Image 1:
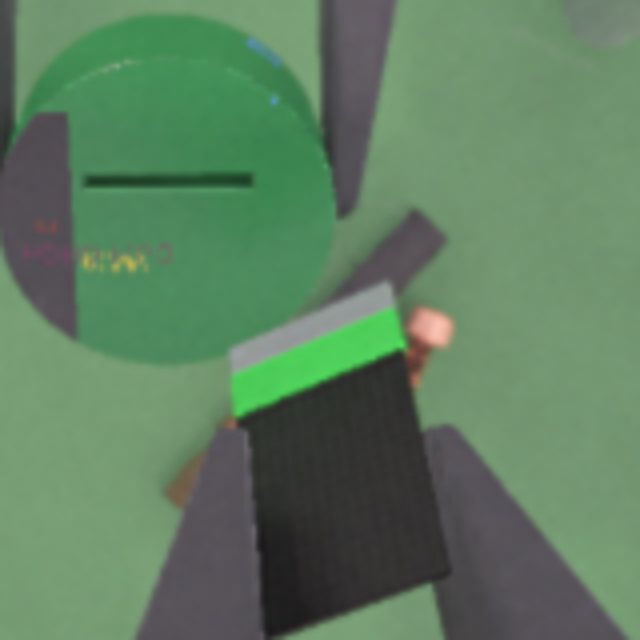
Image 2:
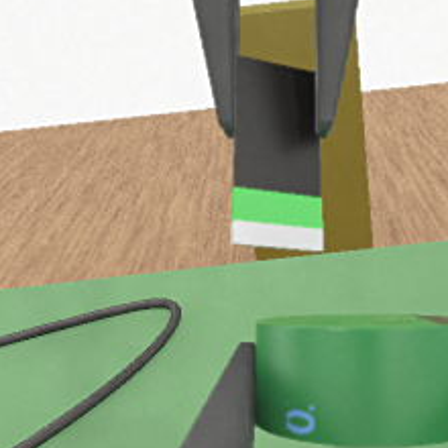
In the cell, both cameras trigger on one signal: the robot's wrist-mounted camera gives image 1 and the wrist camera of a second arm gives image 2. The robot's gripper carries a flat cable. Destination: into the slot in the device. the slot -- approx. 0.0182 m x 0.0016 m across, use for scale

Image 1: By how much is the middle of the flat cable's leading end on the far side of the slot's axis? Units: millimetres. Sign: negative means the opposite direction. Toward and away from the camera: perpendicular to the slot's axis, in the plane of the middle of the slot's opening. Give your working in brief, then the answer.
Image 1: leading end at (310, 319), slot at (168, 182)
Image 2: leading end at (278, 247), slot at (366, 321)
Let g be the gap along the axis, d the offset away from image 1's camera, and s the offset to the right in image 1
s ≈ 13.8 mm
In image 1 it looks 13.3 mm out along the axis: 0.41 g + 0.9 d - 0.1 s = 13.3
In image 2 it looks 12.8 mm out along the axis: 1.0 g + 0.06 d - 0.01 s = 12.8
Solving: g = 12.3 mm, d = 10.7 mm
=> 10.7

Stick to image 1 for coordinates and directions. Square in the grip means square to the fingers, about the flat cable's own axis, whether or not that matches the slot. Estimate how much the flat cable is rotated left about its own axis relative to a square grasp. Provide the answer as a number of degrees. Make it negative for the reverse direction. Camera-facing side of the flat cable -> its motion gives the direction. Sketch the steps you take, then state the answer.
Across its leading end, its midline runs from (232, 352) to (389, 285)
Square in the fingers, that would run from (223, 320) to (396, 317)
So it's rolled about 28° left
=> 28

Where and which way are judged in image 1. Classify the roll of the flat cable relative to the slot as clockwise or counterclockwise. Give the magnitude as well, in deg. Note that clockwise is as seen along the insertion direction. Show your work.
Across its leading end, its midline runs from (232, 352) to (389, 285)
Matched to the slot, that would run from (223, 320) to (396, 318)
So it's rolled about 28° counterclockwise
=> 28° counterclockwise

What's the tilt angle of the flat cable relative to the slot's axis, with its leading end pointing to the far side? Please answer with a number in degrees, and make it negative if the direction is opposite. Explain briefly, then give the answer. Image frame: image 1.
Leading end at (310, 319)
30 mm back along its center line: (341, 550)
If it were straight, that would be at (340, 508)
The difference has a component of 44.3 px to the far side
At about 10.1 px/mm, that's 44.3 / 10.1 = 4.4 mm
Its back end leans asin(4.4 / 30) = 8° that way, so its leading end points to the near side
=> -8
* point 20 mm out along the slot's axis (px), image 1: (164, 270)
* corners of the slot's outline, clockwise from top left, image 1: (83, 176), (252, 174), (252, 188), (83, 190)
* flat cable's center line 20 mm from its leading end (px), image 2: (278, 142)
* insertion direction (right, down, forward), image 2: [0.00, 0.99, -0.17]
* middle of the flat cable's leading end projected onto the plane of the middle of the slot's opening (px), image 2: (278, 318)
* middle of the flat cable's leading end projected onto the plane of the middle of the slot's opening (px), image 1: (300, 262)
